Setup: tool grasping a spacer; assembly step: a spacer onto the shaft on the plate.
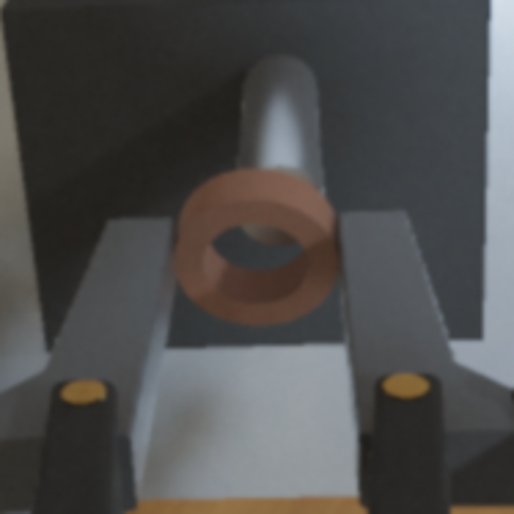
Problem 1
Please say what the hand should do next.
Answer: Tilt the spacer's tail end 12° toward the viewer, pivoting on its leading end. Move the spacer 3 mm to the right and 1 mm toward the viewer. Then guide it straight on.
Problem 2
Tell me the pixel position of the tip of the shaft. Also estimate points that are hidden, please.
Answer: (279, 206)
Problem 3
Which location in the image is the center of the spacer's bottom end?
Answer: (257, 231)
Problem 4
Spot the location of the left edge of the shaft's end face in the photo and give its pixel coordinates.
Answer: (234, 205)
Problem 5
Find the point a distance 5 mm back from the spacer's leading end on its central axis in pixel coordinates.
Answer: (256, 254)
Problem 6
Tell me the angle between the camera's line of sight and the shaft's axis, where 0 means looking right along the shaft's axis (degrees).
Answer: 26
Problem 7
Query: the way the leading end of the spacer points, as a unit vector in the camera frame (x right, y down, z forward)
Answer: [0.08, -0.60, 0.79]
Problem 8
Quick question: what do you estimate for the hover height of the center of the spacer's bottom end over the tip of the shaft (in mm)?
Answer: 7
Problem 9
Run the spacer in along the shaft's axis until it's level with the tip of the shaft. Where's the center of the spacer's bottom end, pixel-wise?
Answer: (258, 210)
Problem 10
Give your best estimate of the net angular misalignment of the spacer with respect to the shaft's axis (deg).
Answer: 12
